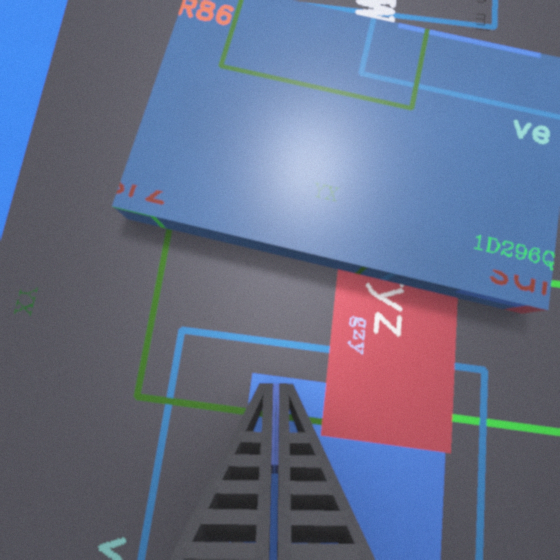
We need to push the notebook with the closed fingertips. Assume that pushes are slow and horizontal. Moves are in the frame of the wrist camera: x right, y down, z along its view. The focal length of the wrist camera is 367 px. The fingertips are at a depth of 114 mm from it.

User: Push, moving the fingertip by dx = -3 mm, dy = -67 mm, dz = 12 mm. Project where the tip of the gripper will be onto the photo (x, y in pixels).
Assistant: [267, 183]

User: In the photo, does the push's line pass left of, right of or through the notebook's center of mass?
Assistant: Left of it

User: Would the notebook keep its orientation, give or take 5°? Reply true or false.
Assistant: false
